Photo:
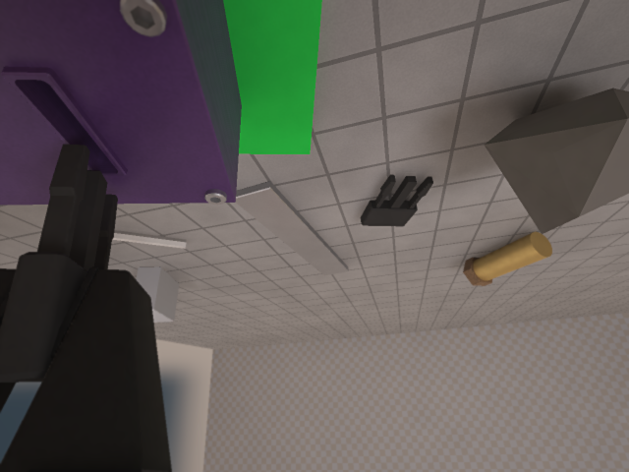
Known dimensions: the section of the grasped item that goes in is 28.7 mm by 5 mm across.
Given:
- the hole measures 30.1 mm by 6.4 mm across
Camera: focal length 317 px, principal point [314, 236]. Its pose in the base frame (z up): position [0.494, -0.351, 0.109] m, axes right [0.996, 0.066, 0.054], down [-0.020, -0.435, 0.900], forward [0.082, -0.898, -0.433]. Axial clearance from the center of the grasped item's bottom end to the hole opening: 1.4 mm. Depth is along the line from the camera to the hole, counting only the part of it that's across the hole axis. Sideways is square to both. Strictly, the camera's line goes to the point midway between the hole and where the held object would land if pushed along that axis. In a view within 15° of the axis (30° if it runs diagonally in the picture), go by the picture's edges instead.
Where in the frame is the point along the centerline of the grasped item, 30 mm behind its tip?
[74, 280]

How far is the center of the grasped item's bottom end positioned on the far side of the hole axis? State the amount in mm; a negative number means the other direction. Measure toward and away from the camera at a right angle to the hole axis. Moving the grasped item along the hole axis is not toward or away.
+12.9

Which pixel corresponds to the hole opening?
[75, 135]

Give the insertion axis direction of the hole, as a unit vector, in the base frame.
[0.00, 0.00, -1.00]

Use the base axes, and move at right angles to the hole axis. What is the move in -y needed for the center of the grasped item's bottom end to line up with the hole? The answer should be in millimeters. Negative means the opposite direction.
-14.0

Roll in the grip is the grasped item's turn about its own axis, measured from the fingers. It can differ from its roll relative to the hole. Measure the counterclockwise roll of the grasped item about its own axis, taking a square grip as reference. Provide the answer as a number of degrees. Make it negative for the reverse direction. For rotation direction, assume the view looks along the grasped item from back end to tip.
-13

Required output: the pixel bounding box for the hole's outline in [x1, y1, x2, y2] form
[10, 79, 120, 173]

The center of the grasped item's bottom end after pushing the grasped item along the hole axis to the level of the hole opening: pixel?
[95, 171]

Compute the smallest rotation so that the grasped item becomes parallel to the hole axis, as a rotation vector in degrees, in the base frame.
[-2, -4, 0]

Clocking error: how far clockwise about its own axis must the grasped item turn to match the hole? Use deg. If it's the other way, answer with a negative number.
-10

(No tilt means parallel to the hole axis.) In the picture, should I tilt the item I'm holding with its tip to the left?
No

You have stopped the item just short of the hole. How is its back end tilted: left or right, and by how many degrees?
Right, 4°

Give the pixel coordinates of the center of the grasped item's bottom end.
[94, 175]

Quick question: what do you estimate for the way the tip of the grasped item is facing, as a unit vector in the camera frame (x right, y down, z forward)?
[-0.11, -0.91, 0.39]

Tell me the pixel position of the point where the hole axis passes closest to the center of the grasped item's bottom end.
[73, 139]

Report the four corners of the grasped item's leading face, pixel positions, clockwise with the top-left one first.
[61, 143], [86, 145], [118, 199], [100, 198]

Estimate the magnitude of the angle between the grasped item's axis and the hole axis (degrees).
4 deg
